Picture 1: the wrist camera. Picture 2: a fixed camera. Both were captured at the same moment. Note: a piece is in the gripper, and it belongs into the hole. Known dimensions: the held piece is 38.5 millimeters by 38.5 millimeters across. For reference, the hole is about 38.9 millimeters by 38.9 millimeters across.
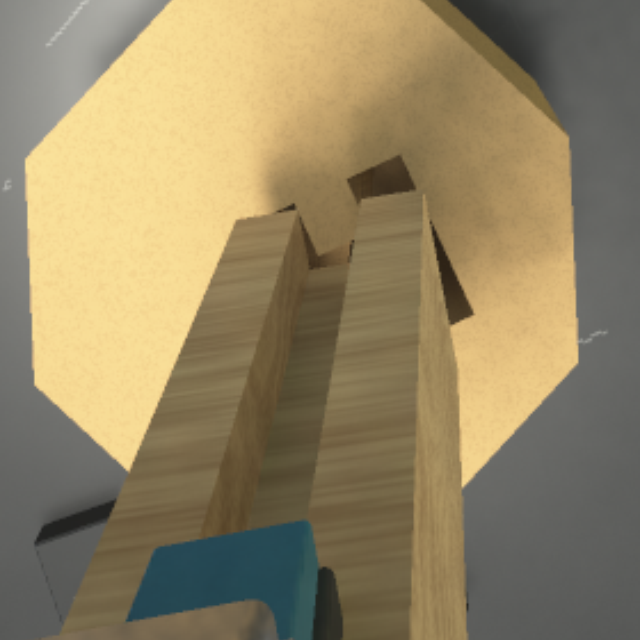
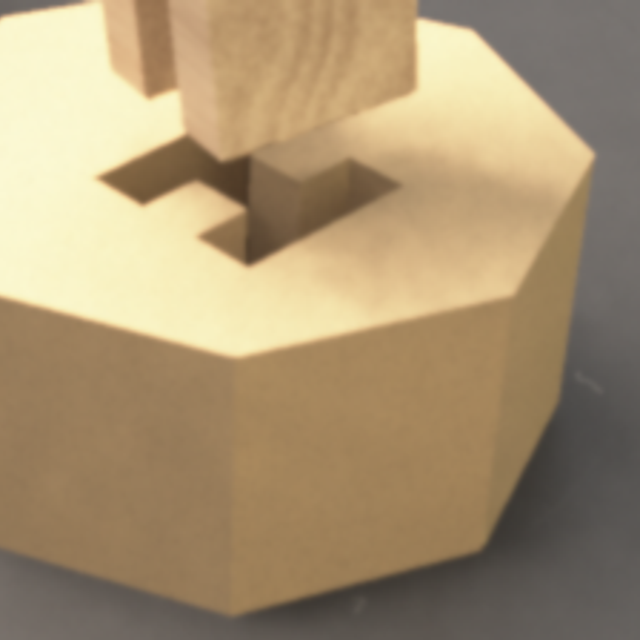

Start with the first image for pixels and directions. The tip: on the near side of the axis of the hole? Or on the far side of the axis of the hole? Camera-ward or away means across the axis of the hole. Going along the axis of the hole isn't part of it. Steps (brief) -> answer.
The first image: tip at (347, 291), hole at (357, 271)
The second image: tip at (262, 86), hole at (248, 181)
Let g be the gap along the axis, d the offset away from the first image's camera, and s the offset to the right in the first image
s ≈ -1.6 mm
In the first image it looks 4.0 mm out along the axis: 0.38 g + 0.93 d + 0.01 s = 4.0
In the second image it looks 15.9 mm out along the axis: 0.86 g - 0.14 d - 0.49 s = 15.9
Solving: g = 17.1 mm, d = -2.7 mm
Answer: Near side
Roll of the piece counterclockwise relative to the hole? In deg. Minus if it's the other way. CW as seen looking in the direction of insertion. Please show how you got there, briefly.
Across its tip, its midline runs from (261, 305) to (435, 278)
Matched to the hole, that would run from (268, 325) to (428, 257)
So it's rolled about 14° clockwise
Answer: -14
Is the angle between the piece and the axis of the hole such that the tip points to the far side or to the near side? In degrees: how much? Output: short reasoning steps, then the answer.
If it were straight, the piece would be seen about 23° from end-on
It's seen about 28° from end-on
Its rear end leans 28 - 23 = 5° to the far side, so its tip points to the near side
Answer: 5 degrees to the near side
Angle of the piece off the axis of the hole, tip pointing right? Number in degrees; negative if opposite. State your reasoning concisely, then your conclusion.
Tip at (347, 291)
50 mm back along its center line: (321, 453)
If it were straight, that would be at (335, 427)
The difference has a component of 12.2 px left
At about 6.37 px/mm, that's 12.2 / 6.37 = 1.9 mm
Its rear end leans asin(1.9 / 50) = 2° that way, so its tip points right
Answer: 2
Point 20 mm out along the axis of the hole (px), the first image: (354, 311)
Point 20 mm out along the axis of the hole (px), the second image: (250, 76)
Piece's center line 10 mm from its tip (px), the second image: (258, 30)
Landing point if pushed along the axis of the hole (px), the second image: (260, 175)
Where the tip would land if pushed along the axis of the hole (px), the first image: (350, 258)
